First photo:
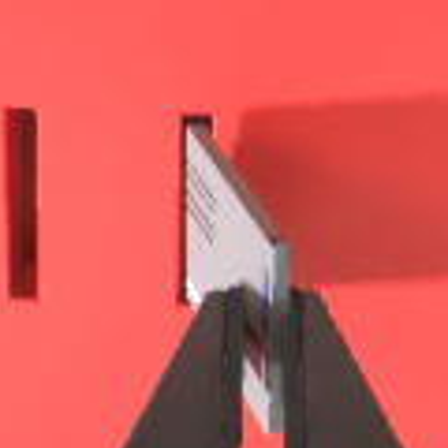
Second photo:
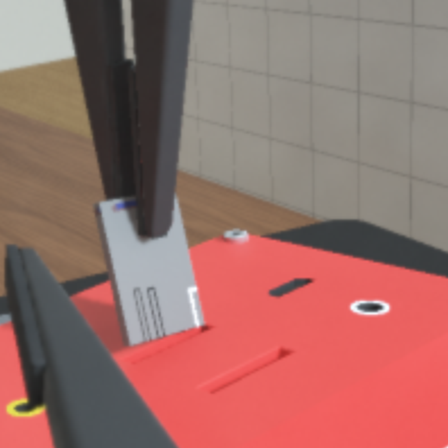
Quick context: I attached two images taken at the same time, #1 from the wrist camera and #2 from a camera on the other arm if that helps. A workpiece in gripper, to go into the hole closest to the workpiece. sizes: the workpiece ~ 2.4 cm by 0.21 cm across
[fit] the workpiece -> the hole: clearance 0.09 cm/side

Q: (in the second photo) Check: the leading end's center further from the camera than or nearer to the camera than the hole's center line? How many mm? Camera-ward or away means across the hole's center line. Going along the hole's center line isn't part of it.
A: 1 mm nearer

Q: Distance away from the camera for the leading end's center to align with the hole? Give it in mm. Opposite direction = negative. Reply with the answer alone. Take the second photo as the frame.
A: 1

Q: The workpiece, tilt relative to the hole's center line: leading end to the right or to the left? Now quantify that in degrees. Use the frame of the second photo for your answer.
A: 9° right

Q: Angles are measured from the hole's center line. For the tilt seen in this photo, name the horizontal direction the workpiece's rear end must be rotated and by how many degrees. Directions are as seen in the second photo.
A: Right, 9°

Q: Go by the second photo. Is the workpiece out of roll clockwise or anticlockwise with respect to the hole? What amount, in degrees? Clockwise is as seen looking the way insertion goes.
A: 2° anticlockwise

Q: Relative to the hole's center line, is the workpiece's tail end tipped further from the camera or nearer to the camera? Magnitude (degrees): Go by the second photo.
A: 18° further
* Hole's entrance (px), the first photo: (195, 213)
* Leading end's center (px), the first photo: (194, 212)
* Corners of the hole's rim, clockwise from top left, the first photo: (182, 114), (213, 115), (208, 307), (178, 305)
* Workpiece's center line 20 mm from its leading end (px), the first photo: (244, 290)
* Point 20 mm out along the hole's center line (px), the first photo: (188, 273)
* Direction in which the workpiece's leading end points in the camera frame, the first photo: [-0.31, -0.49, 0.81]
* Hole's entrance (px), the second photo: (168, 342)
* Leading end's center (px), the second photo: (165, 335)
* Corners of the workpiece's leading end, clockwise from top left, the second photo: (123, 347), (198, 325), (205, 324), (130, 346)
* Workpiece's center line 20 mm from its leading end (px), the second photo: (146, 248)
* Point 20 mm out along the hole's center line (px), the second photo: (163, 258)
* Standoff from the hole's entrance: 2 mm
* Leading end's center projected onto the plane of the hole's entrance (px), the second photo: (165, 343)
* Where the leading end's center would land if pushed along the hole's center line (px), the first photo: (195, 207)
